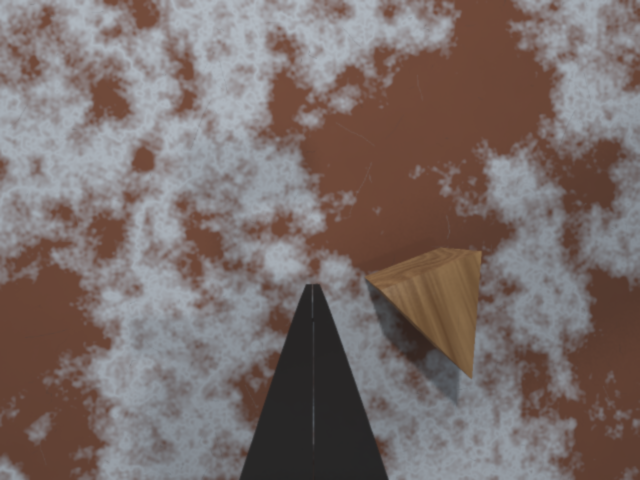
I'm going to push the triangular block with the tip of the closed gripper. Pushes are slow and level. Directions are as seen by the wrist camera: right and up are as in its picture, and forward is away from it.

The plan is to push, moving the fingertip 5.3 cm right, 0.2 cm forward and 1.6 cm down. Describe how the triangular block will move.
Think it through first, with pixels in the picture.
The push goes from (312, 288) to (425, 321).
In the picture, it goes mostly right.
The center of mass is at (426, 297). Projected to the push's height, it's at (421, 294).
The push's line passes below the center of mass.
Pushing right, below the center of mass, turns it counterclockwise.
Answer: It slides, and turns counterclockwise by about 15° (seen from above).
